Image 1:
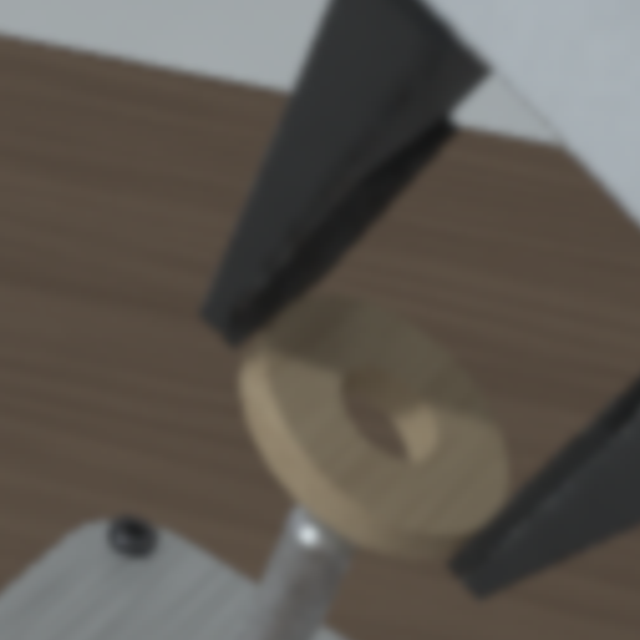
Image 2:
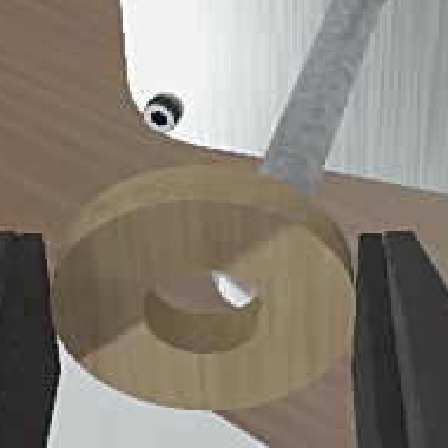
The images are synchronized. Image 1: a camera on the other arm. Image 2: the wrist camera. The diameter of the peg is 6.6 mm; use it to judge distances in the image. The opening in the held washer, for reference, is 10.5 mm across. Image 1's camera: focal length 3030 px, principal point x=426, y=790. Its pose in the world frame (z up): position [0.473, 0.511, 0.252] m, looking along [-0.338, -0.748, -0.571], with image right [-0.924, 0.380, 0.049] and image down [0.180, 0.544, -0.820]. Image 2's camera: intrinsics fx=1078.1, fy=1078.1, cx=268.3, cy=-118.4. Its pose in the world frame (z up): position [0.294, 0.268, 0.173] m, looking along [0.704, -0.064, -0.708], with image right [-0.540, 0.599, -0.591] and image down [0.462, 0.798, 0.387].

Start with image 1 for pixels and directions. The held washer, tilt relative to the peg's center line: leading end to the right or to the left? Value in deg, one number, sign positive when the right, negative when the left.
-16
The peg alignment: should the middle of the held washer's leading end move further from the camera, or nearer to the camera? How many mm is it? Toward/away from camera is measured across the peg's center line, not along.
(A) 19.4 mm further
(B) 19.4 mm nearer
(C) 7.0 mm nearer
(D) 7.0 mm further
C
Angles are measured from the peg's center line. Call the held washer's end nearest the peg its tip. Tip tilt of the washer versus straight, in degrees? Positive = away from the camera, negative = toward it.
+4°
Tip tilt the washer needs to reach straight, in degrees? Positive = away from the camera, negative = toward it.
-4°
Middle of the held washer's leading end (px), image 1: x=362, y=439
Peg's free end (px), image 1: x=328, y=520
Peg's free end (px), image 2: x=242, y=290
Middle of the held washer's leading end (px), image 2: x=205, y=273
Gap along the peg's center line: 4.8 mm
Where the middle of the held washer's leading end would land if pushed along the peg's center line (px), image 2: x=223, y=234
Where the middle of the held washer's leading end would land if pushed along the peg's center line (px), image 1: x=345, y=478
